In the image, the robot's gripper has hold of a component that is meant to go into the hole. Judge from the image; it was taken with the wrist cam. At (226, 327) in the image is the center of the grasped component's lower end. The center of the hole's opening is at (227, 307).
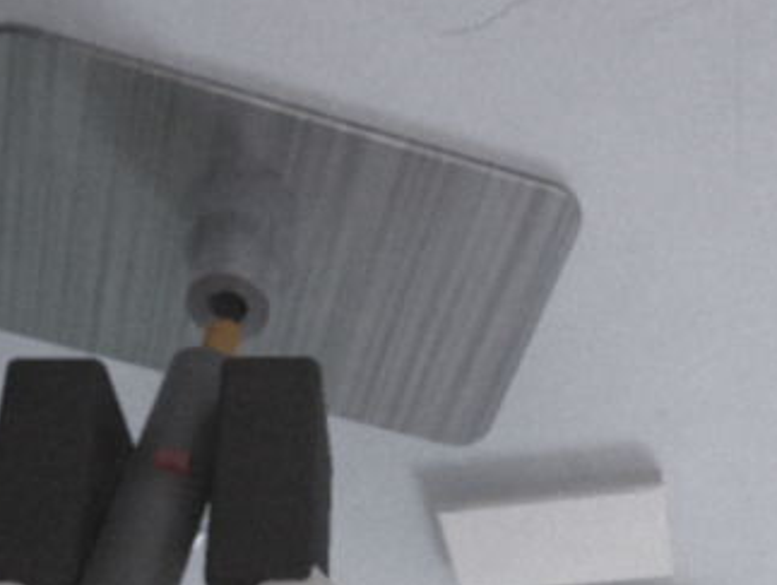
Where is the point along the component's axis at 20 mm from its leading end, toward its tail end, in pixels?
(179, 455)
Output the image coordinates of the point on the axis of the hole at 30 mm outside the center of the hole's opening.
(177, 498)
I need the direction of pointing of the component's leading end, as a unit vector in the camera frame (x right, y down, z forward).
[0.15, -0.76, 0.63]
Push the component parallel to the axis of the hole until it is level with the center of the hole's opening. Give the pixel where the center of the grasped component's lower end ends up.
(226, 326)
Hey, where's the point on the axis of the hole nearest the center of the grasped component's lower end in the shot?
(227, 309)
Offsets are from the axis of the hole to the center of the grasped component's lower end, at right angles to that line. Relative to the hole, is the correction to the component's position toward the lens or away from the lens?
Toward the lens
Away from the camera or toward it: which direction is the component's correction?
Toward the camera.
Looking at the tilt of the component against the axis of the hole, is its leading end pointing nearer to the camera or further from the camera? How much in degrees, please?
5.0° nearer
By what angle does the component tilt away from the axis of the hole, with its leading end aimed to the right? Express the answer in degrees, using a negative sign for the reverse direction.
4.0
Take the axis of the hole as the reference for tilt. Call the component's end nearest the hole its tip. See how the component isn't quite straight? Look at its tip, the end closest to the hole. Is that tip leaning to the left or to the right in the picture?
Right
